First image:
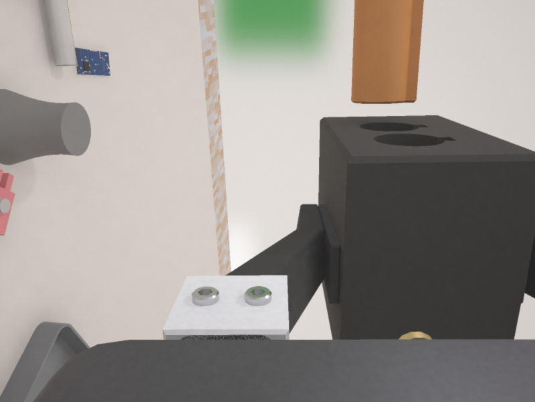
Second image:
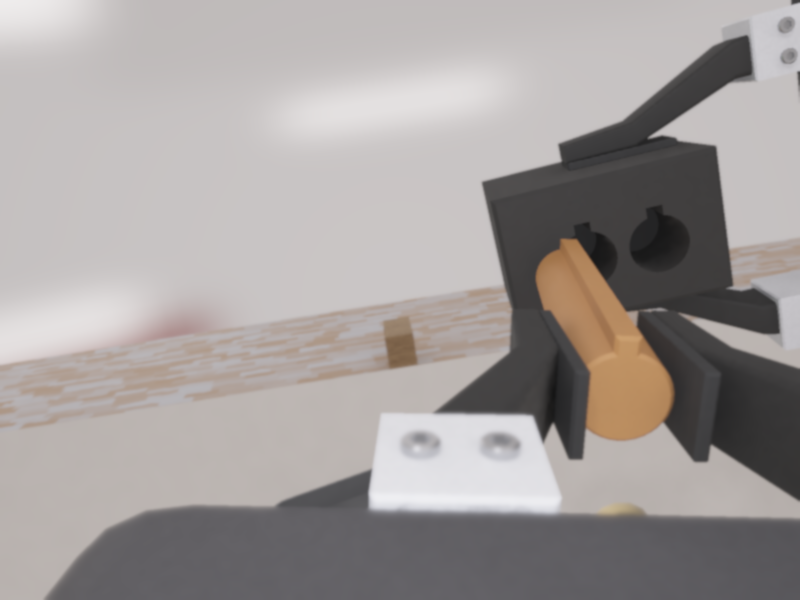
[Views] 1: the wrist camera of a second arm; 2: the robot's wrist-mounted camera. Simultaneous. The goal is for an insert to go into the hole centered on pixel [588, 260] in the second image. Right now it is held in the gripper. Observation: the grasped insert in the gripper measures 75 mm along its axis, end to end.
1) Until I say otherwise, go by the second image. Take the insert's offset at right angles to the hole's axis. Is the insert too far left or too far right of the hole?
left
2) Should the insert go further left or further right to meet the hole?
right
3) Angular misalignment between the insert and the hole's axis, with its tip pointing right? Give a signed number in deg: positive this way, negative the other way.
+2.9
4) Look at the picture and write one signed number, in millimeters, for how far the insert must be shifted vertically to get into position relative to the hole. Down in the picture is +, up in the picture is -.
-3 mm
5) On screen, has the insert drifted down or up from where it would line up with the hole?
Down
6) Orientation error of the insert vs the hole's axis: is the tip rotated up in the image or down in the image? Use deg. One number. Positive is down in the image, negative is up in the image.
-0.7
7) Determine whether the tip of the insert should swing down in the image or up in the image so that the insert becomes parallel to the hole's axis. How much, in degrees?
down, 0.7 deg
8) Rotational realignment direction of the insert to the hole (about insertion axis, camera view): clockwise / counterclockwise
counterclockwise
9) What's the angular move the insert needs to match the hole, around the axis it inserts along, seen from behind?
14.4 degrees counterclockwise
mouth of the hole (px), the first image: (388, 126)
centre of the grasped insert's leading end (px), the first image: (378, 102)
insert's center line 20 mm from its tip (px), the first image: (382, 28)
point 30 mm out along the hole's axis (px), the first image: (396, 8)
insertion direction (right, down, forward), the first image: [0.02, 0.95, 0.32]
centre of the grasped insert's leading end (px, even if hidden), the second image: (565, 276)
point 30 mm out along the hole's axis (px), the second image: (615, 289)
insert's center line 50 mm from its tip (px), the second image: (596, 342)
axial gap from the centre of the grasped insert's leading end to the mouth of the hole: 6 mm
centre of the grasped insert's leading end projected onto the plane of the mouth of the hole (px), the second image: (561, 271)
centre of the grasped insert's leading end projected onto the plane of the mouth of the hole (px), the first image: (377, 122)
